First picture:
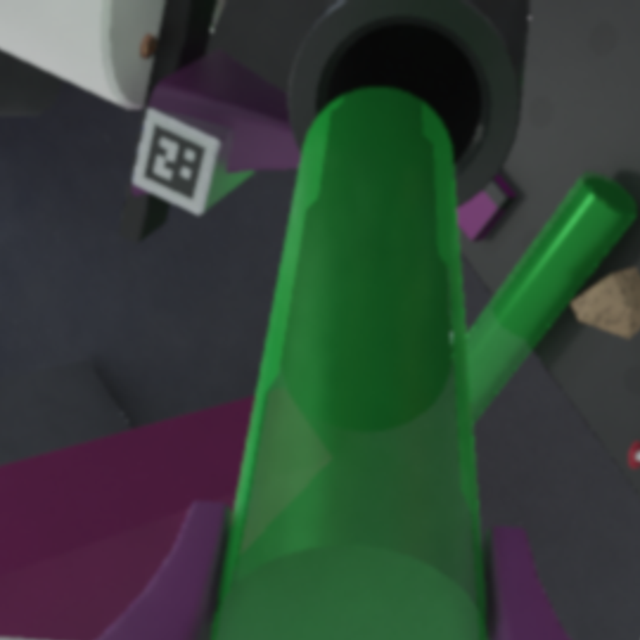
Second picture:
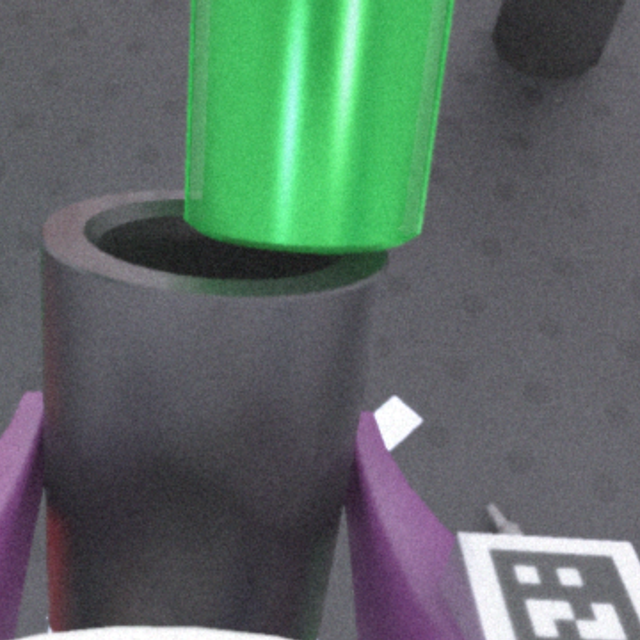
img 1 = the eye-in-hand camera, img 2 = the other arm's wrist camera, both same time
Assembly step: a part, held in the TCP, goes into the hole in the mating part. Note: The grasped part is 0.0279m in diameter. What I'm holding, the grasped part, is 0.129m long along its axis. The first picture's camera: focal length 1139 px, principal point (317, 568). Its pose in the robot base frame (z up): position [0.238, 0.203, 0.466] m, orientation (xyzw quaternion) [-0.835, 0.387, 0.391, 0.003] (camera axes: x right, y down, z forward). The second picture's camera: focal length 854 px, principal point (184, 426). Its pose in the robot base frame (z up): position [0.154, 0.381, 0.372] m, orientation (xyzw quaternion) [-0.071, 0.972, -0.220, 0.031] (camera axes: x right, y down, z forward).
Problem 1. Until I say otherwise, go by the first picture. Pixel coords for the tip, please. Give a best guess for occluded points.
(377, 163)
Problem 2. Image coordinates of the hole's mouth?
(402, 110)
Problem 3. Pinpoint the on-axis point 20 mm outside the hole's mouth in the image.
(389, 151)
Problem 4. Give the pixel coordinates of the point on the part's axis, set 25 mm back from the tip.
(373, 219)
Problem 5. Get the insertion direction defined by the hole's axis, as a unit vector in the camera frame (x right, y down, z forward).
[0.16, -0.65, 0.74]
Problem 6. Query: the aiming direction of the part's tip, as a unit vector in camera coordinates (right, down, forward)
[0.06, -0.65, 0.76]
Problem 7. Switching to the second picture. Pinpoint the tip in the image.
(300, 229)
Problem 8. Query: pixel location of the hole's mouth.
(214, 234)
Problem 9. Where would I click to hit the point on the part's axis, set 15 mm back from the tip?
(311, 96)
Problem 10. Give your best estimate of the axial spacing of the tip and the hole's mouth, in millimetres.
1.7
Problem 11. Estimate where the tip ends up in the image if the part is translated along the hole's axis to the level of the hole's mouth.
(298, 243)
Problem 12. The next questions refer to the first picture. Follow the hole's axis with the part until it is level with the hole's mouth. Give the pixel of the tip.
(378, 159)
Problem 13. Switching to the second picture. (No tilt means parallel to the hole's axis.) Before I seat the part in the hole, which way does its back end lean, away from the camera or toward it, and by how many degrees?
Away from the camera, by 5 degrees.
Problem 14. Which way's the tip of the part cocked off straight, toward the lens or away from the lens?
Toward
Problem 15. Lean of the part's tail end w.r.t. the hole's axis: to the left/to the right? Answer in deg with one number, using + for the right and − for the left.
-2
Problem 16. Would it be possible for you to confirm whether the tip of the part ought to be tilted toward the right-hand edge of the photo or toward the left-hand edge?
It ought to be tilted toward the left-hand edge.
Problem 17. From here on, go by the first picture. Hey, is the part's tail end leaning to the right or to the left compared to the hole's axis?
right
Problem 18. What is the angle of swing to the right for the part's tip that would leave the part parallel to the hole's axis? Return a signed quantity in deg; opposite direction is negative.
6
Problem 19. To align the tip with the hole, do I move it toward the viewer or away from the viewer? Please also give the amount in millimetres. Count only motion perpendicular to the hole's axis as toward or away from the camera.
10.1 mm toward
